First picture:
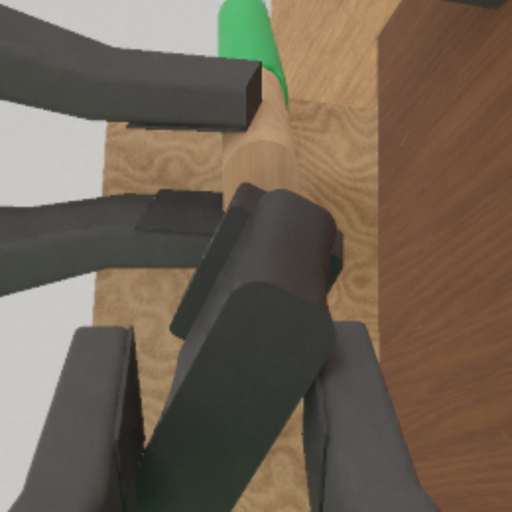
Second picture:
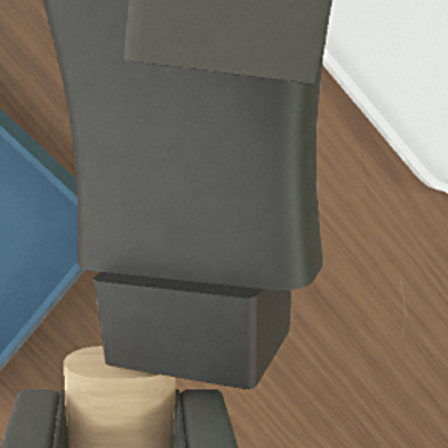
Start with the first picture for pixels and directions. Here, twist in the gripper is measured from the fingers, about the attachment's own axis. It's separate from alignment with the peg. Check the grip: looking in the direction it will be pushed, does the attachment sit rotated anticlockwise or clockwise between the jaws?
It sits rotated clockwise between the jaws.
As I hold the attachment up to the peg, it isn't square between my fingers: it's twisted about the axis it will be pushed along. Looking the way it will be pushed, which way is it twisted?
Clockwise
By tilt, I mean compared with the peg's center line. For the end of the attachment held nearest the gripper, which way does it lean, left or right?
left
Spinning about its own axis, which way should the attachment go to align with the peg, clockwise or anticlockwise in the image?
It should go anticlockwise.
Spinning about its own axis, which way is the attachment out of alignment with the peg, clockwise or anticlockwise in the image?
It's out clockwise.
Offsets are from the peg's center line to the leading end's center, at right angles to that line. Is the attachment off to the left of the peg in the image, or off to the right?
It's off to the left.
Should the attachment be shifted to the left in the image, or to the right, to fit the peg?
It should be shifted to the right.
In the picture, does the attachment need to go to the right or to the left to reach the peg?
It needs to go to the right.
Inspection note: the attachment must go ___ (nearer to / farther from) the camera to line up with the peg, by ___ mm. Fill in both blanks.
Nearer to, 14 mm
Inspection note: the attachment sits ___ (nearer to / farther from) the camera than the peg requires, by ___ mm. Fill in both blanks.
Farther from, 14 mm
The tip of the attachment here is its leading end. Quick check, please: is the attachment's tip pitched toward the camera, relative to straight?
No
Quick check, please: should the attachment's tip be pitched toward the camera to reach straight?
Yes
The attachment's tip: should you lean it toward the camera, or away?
toward
